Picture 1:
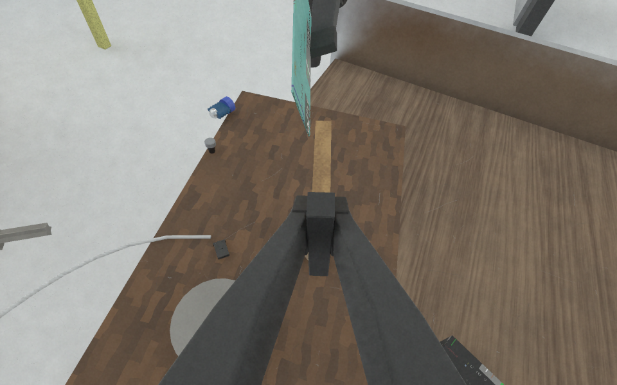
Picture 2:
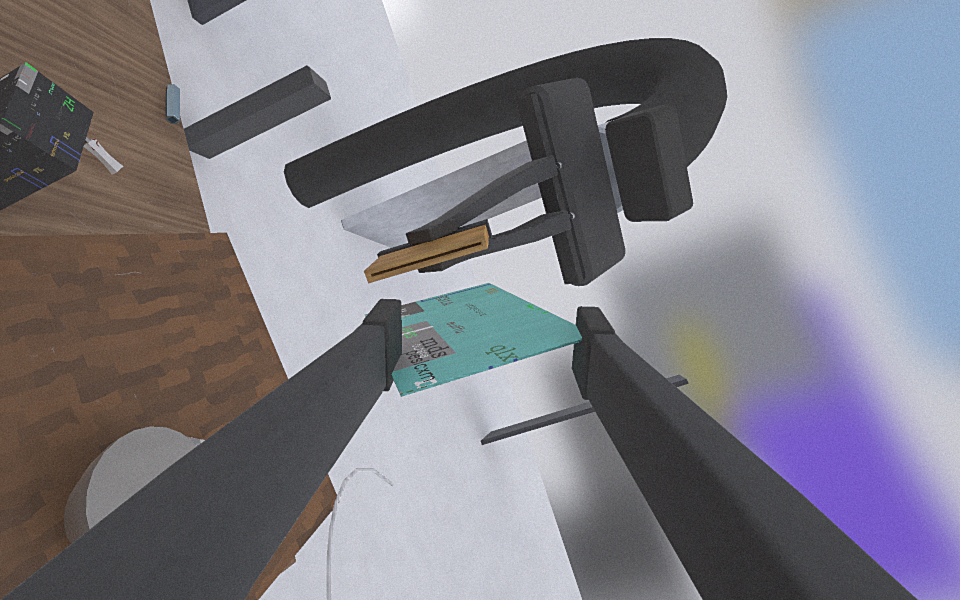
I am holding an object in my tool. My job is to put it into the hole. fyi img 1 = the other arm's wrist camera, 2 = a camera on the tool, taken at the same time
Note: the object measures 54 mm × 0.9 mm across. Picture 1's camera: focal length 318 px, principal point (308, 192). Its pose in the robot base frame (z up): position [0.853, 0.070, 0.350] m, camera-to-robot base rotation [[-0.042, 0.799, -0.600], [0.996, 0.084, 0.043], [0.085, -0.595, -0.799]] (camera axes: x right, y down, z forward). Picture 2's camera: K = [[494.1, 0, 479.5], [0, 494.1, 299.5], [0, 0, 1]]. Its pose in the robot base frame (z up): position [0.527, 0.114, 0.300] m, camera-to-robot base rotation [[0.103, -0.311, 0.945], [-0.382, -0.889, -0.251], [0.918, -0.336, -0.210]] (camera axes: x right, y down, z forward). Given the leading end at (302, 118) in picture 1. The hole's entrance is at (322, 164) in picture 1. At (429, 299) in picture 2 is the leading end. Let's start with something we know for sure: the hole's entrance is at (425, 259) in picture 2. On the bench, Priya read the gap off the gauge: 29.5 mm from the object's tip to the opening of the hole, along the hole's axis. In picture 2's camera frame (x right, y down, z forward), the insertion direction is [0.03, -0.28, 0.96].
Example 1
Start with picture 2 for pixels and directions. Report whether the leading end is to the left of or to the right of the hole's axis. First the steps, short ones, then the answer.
Leading end at (429, 299), hole at (425, 259)
Gap along the axis ≈ 29.5 mm
Pushed straight in, it lands at (436, 281)
Its miss has a component of 11.2 px right
Scale that way ≈ 2.11 px/mm
Offset = 11.2 / 2.11 = 5.3 mm
Answer: Right

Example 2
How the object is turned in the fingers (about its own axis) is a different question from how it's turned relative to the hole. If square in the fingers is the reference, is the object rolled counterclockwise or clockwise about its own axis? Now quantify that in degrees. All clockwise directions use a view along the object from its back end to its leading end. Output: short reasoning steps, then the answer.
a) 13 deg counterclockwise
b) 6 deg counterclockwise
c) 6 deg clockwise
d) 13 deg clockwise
Across its leading end, its midline runs from (368, 314) to (486, 284)
Square in the fingers, that would run from (366, 300) to (486, 297)
So it's rolled about 13° counterclockwise
Answer: a

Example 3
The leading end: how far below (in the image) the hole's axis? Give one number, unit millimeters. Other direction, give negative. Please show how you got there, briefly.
Leading end at (429, 299), hole at (425, 259)
Gap along the axis ≈ 29.5 mm
Pushed straight in, it lands at (436, 281)
Its miss has a component of 21.6 px toward the bottom of the picture
Scale that way ≈ 2.07 px/mm
Offset = 21.6 / 2.07 = 10.4 mm
Answer: 10.4

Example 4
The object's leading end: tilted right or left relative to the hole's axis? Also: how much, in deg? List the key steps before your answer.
Leading end at (429, 299)
50 mm back along its center line: (463, 328)
If it were straight, that would be at (409, 342)
The difference has a component of 53.4 px right
At about 3.1 px/mm, that's 53.4 / 3.1 = 17.2 mm
Its back end leans asin(17.2 / 50) = 20° that way, so its leading end points left
Answer: Left, 20 deg

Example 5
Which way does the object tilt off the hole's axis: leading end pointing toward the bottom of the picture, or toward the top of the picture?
Down

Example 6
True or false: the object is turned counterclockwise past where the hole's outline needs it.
False

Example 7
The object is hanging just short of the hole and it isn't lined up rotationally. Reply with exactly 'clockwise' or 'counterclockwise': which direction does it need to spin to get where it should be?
counterclockwise
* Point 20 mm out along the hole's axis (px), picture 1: (323, 134)
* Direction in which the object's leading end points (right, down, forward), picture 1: [-0.01, 0.98, -0.20]
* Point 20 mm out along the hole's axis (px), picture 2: (418, 269)
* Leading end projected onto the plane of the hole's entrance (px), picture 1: (298, 161)

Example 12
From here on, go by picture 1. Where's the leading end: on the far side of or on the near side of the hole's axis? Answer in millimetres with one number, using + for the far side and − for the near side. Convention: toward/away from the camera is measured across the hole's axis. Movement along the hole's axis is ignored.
-1.5

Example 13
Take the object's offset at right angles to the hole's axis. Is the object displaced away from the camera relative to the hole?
No
